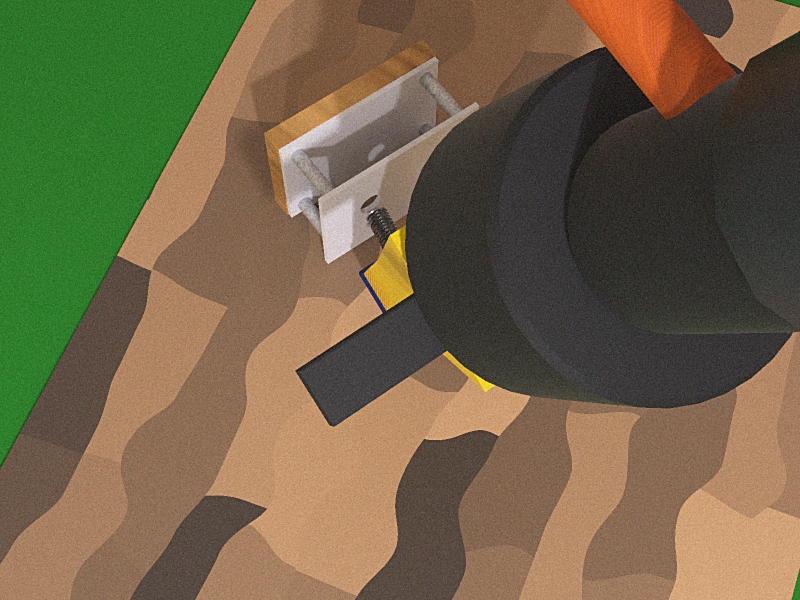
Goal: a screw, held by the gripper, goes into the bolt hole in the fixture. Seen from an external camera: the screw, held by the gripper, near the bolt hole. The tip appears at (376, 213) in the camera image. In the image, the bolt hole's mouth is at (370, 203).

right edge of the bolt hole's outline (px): (380, 195)
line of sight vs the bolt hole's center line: 65.3°
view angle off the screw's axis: 61.8°
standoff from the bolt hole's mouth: 3.1 mm
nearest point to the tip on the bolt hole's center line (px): (376, 210)
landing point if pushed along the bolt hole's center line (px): (370, 207)
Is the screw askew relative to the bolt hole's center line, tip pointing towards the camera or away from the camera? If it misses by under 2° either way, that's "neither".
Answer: away
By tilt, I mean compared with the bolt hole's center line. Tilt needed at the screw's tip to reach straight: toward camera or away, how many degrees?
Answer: Toward, 4.4°
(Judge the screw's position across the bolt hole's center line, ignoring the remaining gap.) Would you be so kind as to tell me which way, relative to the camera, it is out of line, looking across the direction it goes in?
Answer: Away from the camera
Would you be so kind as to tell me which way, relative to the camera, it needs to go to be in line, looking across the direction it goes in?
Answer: Toward the camera
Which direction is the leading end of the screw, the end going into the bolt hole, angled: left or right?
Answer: right
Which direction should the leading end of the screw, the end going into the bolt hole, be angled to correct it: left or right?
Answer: left
